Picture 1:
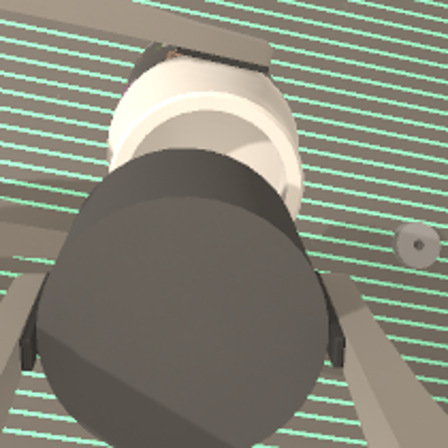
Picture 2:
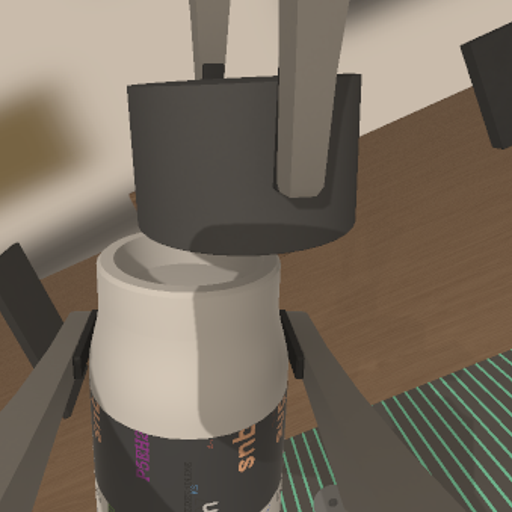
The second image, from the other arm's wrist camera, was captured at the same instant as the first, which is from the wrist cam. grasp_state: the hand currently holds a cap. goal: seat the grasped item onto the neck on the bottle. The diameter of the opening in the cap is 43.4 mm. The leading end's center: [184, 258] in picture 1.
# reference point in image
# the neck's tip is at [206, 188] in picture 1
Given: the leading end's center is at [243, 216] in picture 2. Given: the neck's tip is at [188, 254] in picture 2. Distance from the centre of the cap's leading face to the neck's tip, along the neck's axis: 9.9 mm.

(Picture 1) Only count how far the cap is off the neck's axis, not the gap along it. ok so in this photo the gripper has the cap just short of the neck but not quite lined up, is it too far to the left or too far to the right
too far to the left

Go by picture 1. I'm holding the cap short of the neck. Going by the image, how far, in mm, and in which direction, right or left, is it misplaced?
5.1 mm, left

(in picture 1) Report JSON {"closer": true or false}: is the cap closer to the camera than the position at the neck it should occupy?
{"closer": false}

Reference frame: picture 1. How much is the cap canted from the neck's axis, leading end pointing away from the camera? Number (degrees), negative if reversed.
3

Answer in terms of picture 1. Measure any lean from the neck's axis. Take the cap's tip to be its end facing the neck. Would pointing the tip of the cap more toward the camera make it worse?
No
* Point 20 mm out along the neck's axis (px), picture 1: [209, 227]
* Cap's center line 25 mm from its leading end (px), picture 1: [183, 320]
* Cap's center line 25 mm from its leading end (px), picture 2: [241, 103]
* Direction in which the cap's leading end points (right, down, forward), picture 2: [0.05, 0.96, 0.26]
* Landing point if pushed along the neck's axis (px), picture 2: [242, 257]
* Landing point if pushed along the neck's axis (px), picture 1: [184, 237]

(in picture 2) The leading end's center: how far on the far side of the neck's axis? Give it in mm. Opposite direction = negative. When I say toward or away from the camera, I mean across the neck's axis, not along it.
-1.3

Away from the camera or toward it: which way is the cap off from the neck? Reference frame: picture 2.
toward

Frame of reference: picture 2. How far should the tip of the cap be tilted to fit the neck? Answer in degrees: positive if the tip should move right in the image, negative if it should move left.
-3°

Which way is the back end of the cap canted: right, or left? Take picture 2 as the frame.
It's canted left.
